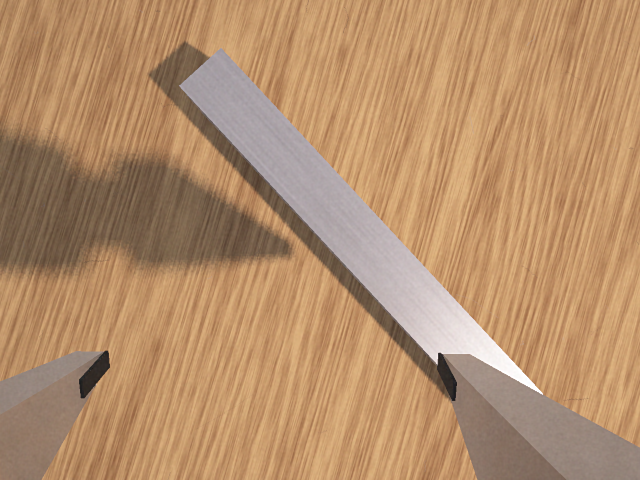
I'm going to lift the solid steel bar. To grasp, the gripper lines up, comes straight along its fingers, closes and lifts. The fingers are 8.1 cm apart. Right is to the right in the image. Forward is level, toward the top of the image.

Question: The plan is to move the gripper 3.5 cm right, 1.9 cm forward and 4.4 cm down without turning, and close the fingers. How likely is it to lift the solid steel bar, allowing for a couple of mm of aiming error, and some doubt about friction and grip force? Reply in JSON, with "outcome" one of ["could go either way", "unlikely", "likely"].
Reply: {"outcome": "could go either way"}

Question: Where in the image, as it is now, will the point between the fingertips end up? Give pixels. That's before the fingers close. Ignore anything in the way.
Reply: (390, 274)
